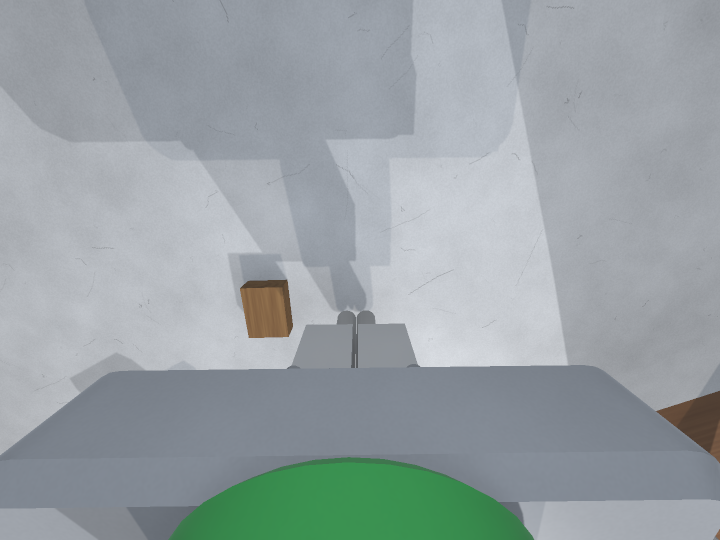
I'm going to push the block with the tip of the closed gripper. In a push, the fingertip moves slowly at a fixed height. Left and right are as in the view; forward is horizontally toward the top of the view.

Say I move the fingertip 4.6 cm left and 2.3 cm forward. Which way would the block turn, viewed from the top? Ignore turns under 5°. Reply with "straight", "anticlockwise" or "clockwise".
anticlockwise

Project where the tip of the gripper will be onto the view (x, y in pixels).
(263, 281)

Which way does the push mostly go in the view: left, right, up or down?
left

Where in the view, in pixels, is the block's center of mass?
(268, 308)

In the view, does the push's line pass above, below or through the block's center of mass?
Above it

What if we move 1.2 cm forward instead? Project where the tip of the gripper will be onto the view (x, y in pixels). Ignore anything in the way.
(356, 300)

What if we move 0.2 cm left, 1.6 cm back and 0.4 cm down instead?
(352, 343)

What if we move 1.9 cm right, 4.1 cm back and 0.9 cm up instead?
(391, 397)

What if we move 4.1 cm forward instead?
(355, 245)
